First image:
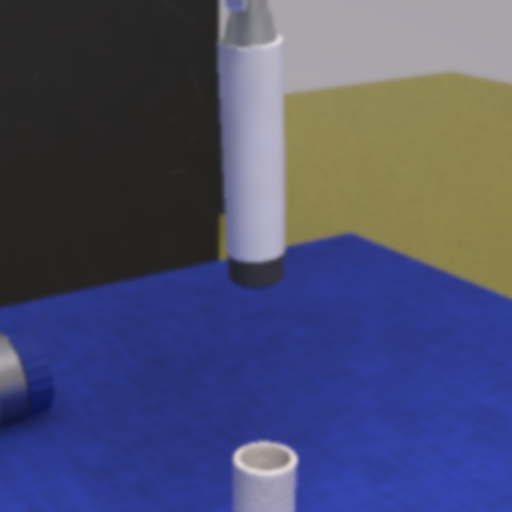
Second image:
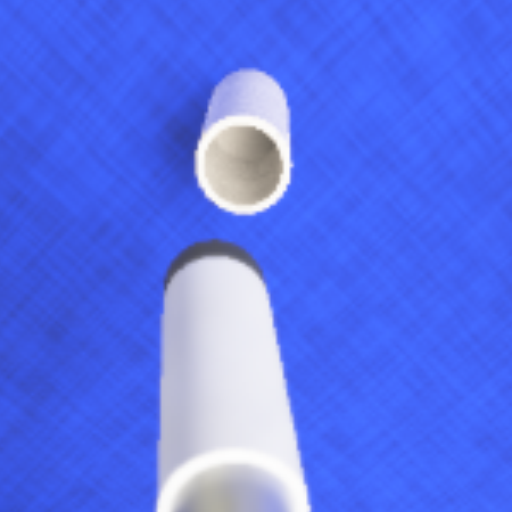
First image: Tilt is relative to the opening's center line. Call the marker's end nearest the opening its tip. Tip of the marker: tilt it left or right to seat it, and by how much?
Left by 2°
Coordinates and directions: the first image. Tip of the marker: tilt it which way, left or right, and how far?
2° to the left
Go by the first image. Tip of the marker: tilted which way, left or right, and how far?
2° to the right
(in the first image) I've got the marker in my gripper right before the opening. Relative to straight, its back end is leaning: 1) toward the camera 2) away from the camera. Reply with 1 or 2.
1
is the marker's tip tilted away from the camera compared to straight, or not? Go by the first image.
yes
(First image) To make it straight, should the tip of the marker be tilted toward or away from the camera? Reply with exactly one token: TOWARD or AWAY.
TOWARD
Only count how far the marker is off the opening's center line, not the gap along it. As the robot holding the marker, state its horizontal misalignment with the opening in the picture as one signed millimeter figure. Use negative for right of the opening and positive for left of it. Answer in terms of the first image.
+4 mm
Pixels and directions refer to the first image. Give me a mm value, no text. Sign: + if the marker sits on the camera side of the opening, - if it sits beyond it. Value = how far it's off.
-4
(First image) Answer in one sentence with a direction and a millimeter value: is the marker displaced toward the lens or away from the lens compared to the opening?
It is displaced 4 mm away from the lens.
